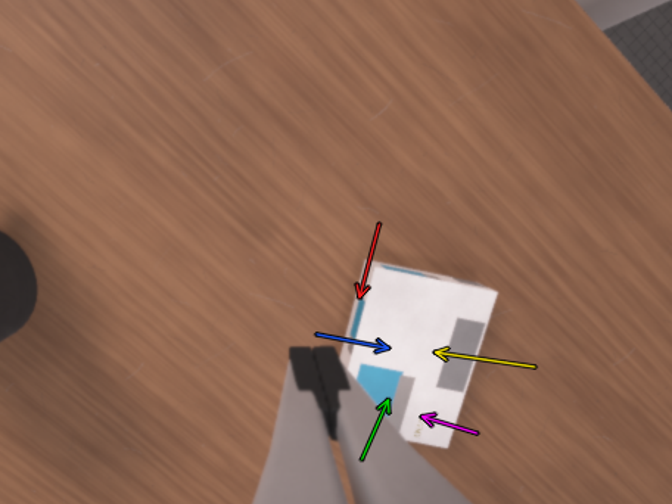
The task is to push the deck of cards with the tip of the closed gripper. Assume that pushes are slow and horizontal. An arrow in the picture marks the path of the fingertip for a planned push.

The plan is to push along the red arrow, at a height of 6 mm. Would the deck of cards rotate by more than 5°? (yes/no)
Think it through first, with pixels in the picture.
The push goes from [379, 223] to [359, 297].
In the picture, it goes mostly down.
The center of mass is at [406, 353].
The push's line passes left of the center of mass.
Pushing down, left of the center of mass, turns it counterclockwise.
Answer: yes
